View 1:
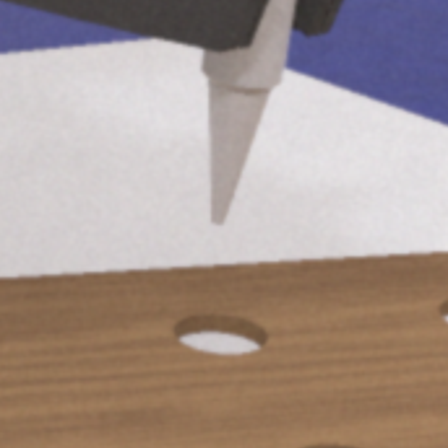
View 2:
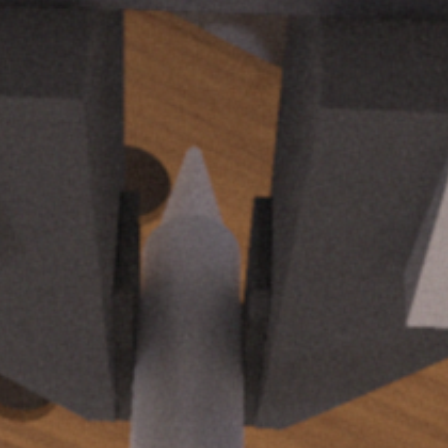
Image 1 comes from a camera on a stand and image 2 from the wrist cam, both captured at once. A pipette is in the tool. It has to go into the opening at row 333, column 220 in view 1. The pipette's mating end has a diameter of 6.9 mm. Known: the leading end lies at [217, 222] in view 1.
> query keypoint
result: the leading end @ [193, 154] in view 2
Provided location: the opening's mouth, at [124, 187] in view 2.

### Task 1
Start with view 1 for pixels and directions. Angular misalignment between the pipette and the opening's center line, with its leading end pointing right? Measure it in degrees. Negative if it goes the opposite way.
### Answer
-2.8
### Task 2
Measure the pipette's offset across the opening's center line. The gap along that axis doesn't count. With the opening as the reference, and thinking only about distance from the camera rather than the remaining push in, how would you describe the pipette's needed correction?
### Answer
Closer to the camera
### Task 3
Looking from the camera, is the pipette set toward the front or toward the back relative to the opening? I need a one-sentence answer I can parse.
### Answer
It is set toward the back.
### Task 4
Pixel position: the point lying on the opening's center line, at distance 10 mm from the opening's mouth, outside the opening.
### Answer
[230, 246]
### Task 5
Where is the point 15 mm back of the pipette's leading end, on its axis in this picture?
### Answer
[238, 92]
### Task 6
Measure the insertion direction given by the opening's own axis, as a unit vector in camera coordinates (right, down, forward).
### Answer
[-0.14, 0.92, 0.36]
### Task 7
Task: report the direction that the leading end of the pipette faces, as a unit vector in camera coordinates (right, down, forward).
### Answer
[-0.19, 0.92, 0.34]
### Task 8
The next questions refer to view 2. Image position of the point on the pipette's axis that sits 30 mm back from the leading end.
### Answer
[189, 350]
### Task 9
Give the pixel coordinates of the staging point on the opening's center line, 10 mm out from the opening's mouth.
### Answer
[115, 240]
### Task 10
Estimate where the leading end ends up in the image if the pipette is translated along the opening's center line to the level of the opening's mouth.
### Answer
[198, 113]
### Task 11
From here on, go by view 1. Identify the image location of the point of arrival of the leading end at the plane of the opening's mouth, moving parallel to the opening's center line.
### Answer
[210, 289]
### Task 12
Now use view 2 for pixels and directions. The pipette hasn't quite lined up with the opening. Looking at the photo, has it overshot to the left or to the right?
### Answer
It has overshot to the right.
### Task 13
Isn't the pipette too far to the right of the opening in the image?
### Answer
Yes
